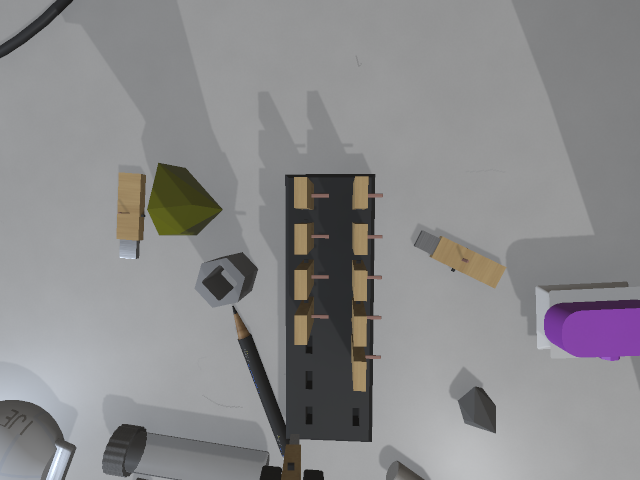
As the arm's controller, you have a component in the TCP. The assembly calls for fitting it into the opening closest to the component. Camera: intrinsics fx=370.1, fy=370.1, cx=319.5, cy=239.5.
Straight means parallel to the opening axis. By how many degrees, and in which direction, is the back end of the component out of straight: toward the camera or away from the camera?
4.8°, toward the camera

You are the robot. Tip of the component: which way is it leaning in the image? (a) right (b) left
b

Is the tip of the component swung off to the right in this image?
No.
